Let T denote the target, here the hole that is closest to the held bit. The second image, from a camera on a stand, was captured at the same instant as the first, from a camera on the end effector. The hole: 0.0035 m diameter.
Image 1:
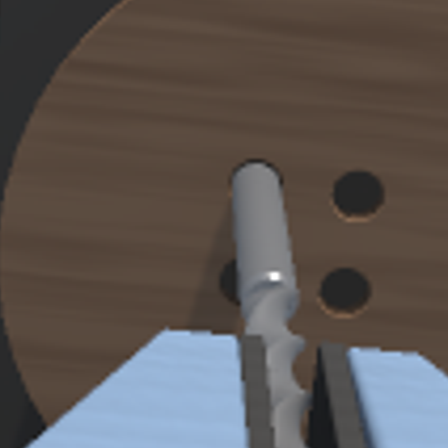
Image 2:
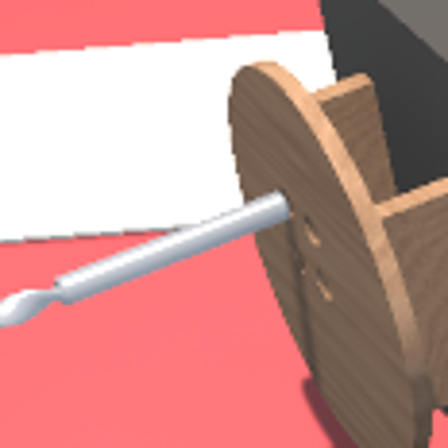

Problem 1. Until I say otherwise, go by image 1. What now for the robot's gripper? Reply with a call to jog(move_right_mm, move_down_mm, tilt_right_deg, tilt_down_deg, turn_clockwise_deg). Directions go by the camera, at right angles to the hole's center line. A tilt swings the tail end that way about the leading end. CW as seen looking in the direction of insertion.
jog(0.0, 0.0, 0, 0, 0)
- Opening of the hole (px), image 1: (255, 185)
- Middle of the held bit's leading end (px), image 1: (255, 185)
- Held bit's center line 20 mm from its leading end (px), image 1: (265, 271)
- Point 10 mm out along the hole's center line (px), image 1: (260, 224)
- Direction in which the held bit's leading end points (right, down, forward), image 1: [-0.03, -0.33, 0.94]
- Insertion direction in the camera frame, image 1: [-0.03, -0.33, 0.94]
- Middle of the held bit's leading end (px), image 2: (285, 204)
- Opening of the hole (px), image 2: (286, 203)
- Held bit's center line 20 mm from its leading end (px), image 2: (111, 272)
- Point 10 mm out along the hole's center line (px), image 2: (200, 237)
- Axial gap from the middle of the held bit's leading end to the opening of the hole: 0.2 mm
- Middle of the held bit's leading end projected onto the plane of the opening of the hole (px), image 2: (286, 203)
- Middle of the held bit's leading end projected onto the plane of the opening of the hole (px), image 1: (255, 185)
